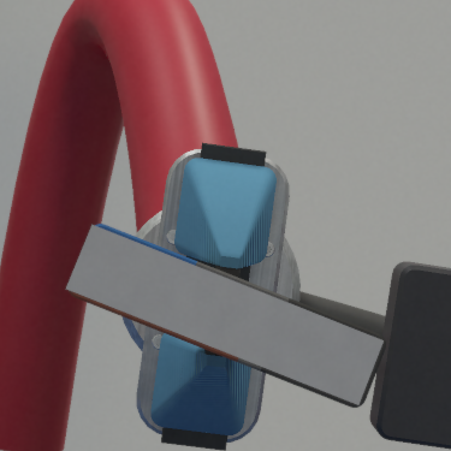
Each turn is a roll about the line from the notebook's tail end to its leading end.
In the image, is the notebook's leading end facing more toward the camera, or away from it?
toward

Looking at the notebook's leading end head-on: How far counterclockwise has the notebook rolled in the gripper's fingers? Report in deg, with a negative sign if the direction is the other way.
-14

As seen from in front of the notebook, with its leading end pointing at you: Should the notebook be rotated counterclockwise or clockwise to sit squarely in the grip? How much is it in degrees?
counterclockwise, 14°

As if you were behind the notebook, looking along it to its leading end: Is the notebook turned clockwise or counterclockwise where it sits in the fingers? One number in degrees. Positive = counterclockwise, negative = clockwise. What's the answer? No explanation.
14
